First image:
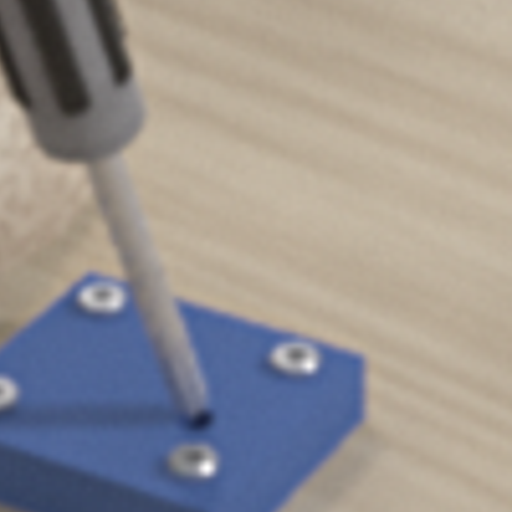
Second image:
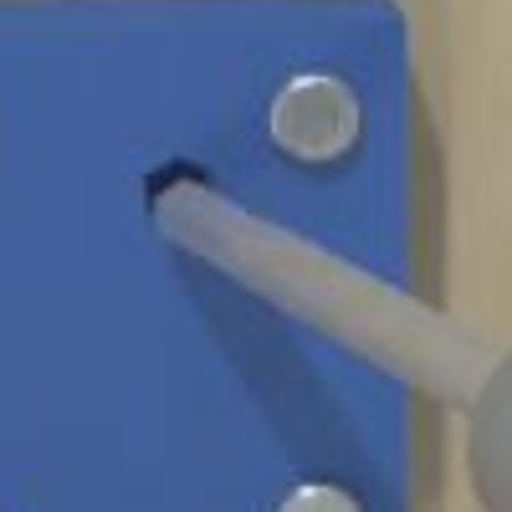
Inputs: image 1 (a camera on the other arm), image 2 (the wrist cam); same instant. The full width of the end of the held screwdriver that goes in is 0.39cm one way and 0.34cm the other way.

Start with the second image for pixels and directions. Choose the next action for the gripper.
Tilt the held screwdriver's tail end 18.4° left and 5.7° to the near side, pivoting on its tip. Then push it straight in.
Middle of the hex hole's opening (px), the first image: [195, 418]
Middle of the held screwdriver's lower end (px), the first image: [191, 402]
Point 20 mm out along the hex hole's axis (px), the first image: [186, 259]
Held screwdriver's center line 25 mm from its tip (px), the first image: [136, 251]
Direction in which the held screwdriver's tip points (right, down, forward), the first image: [0.18, 0.64, 0.75]
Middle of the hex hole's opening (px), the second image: [179, 193]
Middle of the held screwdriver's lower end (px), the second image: [182, 210]
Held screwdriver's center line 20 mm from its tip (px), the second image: [339, 299]
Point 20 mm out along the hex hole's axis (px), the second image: [213, 292]
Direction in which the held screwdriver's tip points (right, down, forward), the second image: [-0.53, -0.27, 0.80]
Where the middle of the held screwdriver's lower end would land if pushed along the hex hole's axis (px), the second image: [179, 201]
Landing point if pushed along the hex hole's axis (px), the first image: [192, 417]
